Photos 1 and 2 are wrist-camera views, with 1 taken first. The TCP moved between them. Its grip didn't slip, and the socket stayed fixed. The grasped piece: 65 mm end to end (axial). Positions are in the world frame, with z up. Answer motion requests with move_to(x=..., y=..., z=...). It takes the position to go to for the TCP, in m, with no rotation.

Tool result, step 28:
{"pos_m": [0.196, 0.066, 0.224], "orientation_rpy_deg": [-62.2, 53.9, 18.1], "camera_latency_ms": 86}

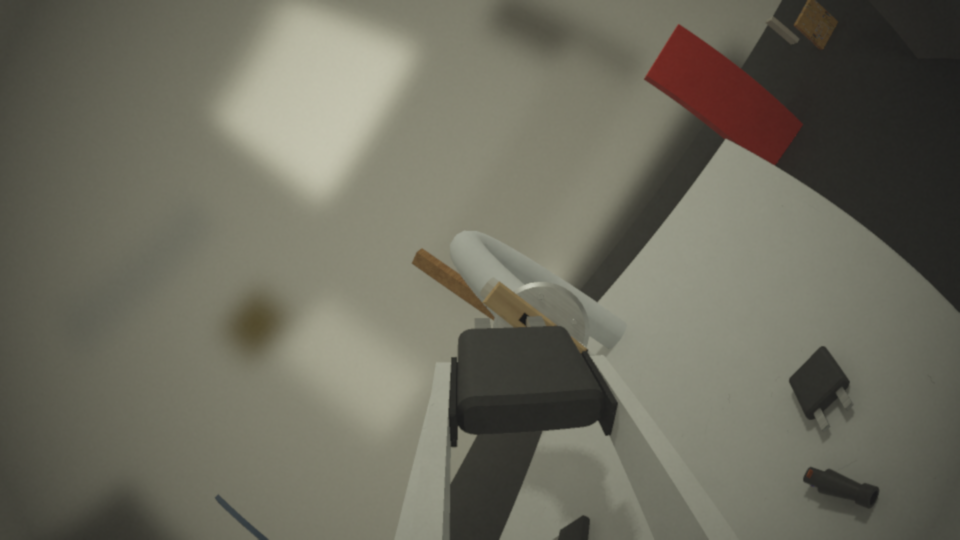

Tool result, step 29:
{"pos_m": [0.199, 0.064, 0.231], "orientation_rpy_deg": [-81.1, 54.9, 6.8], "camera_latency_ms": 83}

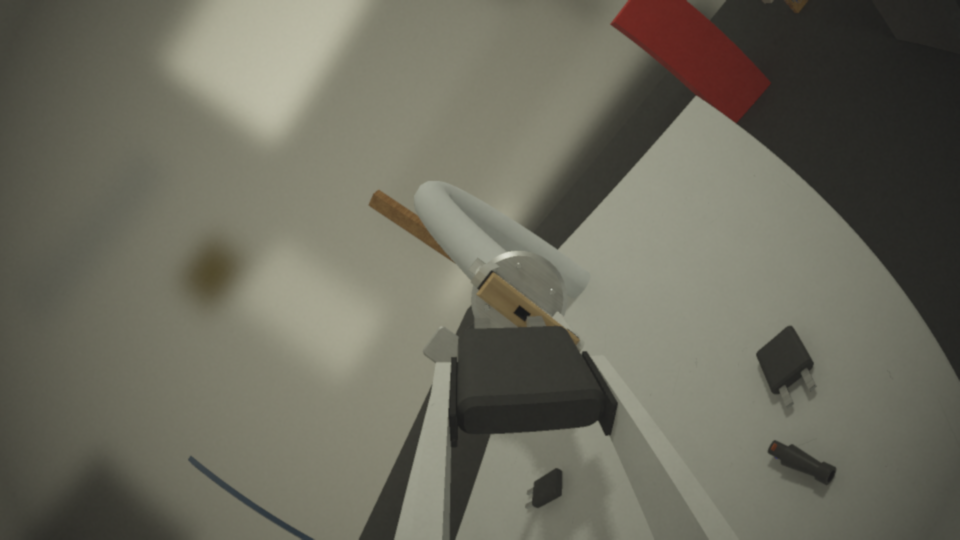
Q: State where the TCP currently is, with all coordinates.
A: [0.199, 0.064, 0.231]
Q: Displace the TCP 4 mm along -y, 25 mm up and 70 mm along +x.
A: move_to(x=0.269, y=0.060, z=0.256)
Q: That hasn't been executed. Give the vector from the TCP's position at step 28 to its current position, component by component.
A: [0.003, -0.002, 0.007]
